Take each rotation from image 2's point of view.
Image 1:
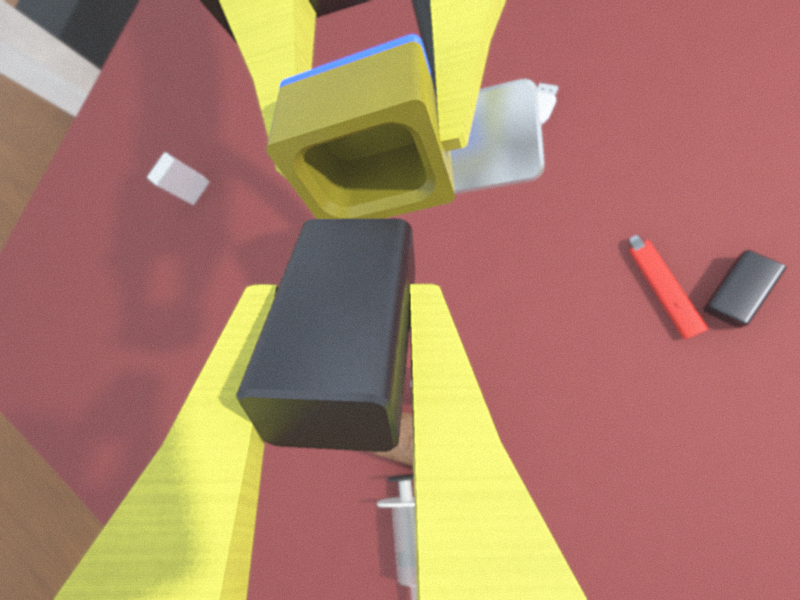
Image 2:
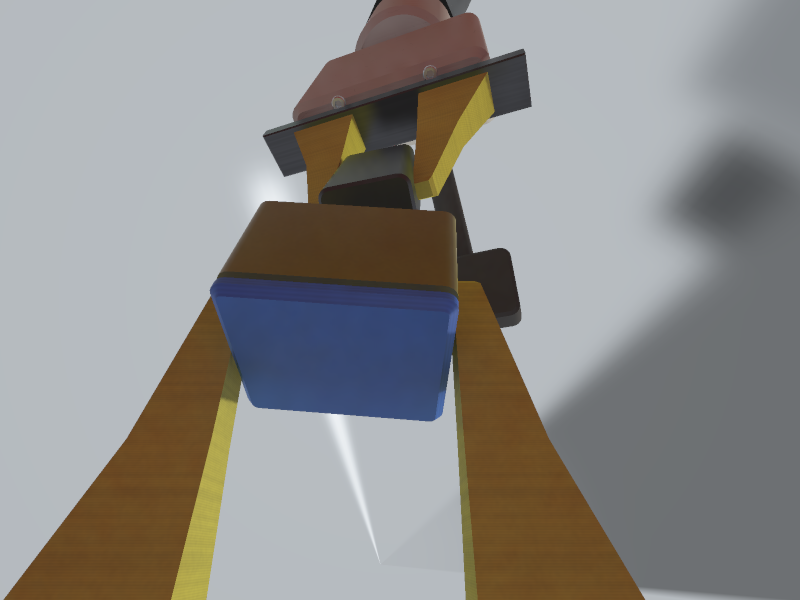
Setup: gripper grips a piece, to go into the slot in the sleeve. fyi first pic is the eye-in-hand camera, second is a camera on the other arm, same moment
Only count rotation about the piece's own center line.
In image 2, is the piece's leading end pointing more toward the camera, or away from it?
toward

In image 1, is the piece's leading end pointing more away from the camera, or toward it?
away

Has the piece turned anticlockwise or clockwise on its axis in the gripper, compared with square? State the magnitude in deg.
clockwise, 5°
